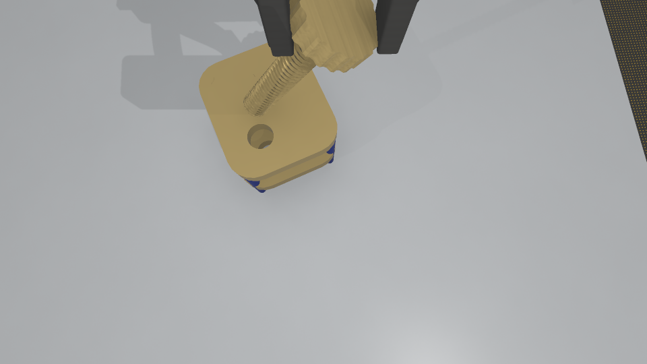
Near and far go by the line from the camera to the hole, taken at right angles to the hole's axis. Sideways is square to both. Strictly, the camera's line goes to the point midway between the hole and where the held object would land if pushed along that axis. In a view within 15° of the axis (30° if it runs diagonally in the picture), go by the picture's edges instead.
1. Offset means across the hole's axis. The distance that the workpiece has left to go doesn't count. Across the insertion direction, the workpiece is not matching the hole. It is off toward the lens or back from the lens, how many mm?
Back from the lens, 12.9 mm.

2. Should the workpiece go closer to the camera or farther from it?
Closer

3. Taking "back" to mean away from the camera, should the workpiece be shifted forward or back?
forward

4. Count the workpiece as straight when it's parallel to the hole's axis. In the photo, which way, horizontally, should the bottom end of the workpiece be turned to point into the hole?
Right
